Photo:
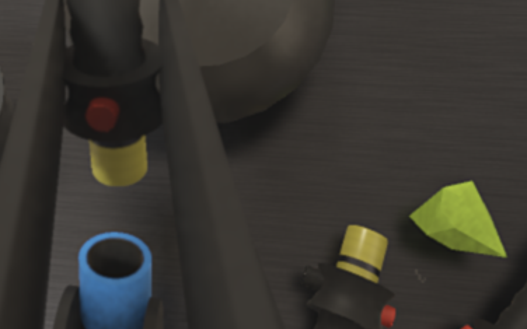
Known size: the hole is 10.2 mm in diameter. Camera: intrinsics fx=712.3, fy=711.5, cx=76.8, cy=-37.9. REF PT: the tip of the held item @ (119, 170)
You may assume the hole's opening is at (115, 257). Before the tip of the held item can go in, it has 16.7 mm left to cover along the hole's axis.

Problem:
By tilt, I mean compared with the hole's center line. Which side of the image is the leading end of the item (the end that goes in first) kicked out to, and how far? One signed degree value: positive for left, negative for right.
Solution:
-4°
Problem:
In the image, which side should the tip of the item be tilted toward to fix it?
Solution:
Left
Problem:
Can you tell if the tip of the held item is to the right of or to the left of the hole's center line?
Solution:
Right
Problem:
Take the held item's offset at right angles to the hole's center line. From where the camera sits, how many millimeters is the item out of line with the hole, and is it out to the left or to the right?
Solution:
1.1 mm, to the right
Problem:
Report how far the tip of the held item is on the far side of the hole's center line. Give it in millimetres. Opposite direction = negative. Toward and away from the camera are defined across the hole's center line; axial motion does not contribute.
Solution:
2.7
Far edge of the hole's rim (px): (114, 238)
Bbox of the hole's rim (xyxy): [87, 238, 143, 278]
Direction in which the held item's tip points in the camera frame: [0.10, 0.94, 0.32]
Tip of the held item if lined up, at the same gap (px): (113, 179)
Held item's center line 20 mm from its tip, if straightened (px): (118, 69)
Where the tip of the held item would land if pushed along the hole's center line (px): (120, 247)
